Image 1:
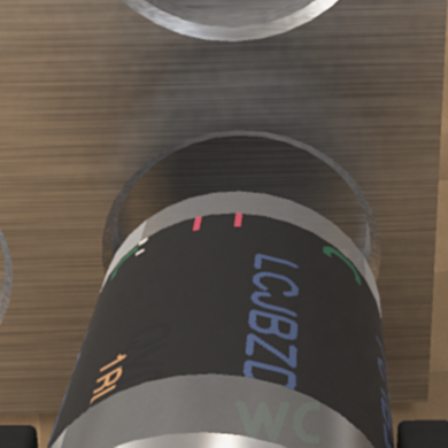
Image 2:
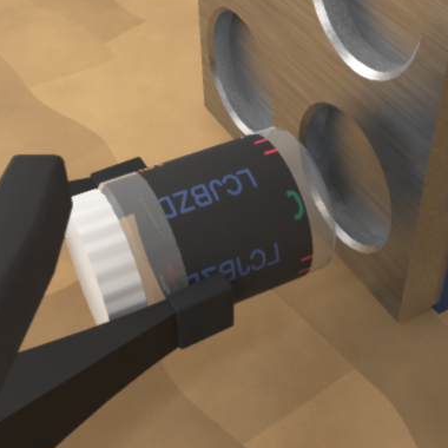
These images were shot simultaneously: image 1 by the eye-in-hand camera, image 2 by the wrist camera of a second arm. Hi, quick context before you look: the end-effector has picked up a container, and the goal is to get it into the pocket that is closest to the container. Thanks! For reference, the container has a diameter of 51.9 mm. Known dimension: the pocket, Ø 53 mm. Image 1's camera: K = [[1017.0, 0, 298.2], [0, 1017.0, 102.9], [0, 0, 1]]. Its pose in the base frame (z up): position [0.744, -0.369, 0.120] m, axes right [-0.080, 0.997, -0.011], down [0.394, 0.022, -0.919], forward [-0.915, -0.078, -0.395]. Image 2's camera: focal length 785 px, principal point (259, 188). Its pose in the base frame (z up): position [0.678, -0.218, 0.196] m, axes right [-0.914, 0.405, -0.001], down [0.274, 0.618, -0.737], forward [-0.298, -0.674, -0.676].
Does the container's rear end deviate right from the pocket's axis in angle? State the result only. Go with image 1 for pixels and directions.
no

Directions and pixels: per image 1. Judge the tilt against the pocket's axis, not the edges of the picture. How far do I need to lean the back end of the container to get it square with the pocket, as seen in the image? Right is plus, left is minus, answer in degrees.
3°

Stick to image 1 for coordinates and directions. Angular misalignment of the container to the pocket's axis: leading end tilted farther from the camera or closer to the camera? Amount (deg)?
0°
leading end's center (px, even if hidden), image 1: (241, 308)
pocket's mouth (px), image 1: (242, 256)
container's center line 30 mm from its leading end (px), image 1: (229, 416)
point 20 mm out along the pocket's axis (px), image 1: (240, 314)
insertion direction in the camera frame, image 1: [-0.03, -0.39, 0.92]
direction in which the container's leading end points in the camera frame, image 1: [0.02, -0.40, 0.92]
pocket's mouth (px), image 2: (341, 178)
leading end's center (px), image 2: (299, 196)
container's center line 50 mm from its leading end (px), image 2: (165, 245)
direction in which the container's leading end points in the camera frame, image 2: [0.89, -0.31, 0.34]
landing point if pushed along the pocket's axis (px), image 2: (342, 179)
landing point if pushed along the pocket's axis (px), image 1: (243, 256)

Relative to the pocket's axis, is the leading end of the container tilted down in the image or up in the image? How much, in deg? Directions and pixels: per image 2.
down, 2°

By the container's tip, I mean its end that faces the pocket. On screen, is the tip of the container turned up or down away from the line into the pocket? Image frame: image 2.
down
